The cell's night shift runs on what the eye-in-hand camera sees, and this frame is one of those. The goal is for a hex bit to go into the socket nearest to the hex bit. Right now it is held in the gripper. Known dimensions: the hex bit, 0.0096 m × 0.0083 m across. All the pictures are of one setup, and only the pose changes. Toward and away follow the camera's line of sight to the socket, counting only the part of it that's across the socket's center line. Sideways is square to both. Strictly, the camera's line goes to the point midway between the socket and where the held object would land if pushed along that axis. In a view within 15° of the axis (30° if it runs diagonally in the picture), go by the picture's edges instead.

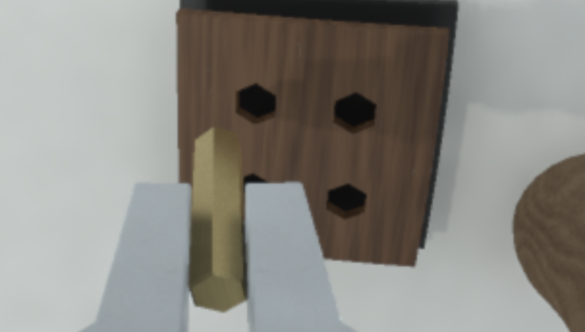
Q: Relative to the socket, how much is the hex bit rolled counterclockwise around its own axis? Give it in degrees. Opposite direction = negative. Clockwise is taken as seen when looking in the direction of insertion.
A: 11
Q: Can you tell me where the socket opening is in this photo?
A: (255, 104)
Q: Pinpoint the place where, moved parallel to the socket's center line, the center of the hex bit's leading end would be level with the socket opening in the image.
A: (239, 104)

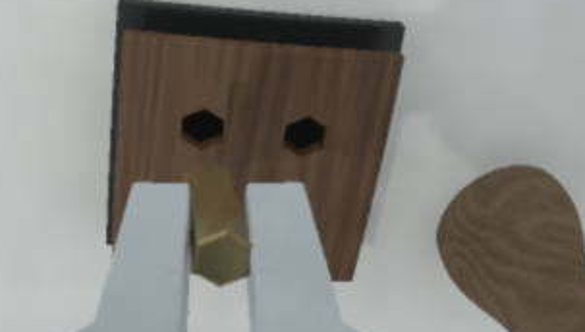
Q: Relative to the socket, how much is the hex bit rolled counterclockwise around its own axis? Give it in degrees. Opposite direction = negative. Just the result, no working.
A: -2
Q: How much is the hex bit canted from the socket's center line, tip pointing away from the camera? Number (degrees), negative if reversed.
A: 18
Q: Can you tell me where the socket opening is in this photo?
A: (202, 129)
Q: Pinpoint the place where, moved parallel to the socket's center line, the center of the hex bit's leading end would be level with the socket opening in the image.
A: (206, 154)

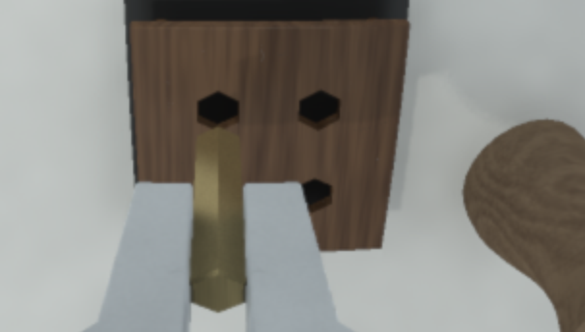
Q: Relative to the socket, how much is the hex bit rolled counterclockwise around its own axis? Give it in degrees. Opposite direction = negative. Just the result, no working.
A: 0
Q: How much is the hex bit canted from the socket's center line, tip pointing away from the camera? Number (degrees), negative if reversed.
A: 0
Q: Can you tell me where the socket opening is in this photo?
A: (218, 111)
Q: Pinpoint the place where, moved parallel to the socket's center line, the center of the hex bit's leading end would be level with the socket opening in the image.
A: (218, 111)

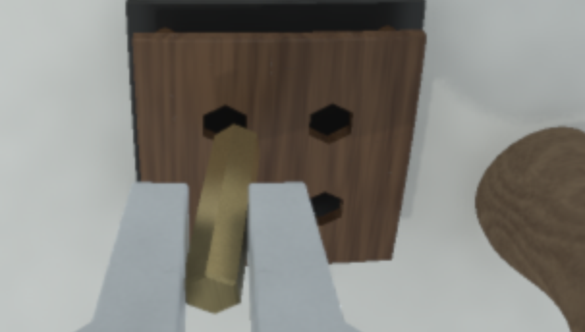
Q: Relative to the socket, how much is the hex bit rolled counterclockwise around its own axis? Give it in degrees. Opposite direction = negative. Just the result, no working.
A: 8
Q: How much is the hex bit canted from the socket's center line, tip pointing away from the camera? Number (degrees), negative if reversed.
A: 1
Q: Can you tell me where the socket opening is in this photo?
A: (225, 125)
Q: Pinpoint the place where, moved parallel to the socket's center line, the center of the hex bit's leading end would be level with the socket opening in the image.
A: (236, 125)
